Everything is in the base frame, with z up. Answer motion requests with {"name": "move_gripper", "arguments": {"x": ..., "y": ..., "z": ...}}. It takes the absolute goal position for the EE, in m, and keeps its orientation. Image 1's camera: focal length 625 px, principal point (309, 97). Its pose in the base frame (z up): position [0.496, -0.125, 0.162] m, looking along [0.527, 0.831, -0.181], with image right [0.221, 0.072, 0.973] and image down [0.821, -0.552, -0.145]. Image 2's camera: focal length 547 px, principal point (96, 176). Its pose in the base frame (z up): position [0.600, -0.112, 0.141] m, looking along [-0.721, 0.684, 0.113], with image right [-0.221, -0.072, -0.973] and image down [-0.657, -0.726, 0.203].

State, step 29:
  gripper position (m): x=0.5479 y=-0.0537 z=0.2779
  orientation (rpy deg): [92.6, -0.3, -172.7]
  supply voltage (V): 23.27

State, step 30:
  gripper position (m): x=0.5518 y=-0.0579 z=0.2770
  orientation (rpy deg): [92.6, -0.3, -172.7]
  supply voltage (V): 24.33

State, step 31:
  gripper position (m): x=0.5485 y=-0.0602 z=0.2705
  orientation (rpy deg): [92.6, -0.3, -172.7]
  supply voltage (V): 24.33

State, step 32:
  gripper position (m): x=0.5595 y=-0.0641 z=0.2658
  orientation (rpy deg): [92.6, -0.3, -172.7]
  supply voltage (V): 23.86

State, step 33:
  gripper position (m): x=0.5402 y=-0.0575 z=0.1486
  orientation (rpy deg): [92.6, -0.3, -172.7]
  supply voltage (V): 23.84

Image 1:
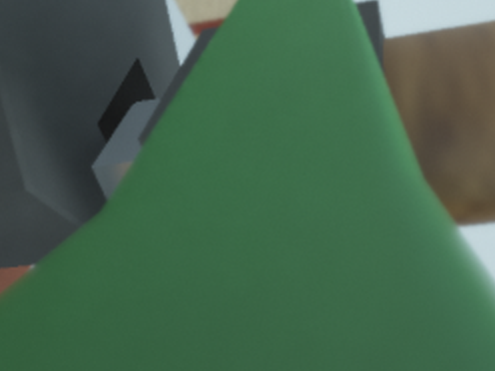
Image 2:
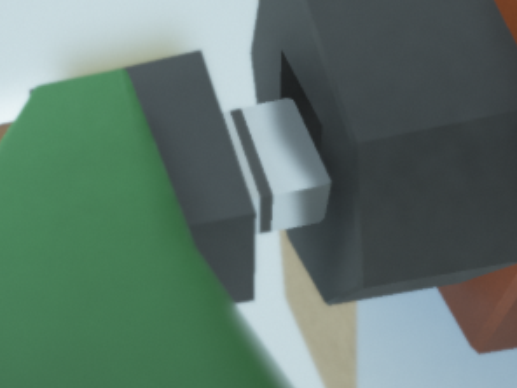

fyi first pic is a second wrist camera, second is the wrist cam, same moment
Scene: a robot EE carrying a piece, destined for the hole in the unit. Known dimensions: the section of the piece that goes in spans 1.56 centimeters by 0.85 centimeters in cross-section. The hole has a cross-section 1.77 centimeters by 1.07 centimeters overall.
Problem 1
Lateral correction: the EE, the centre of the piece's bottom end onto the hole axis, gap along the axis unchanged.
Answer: {"name": "move_gripper", "arguments": {"x": 0.5398, "y": -0.0480, "z": 0.1486}}
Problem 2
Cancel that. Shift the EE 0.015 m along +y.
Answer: {"name": "move_gripper", "arguments": {"x": 0.5402, "y": -0.0425, "z": 0.1486}}
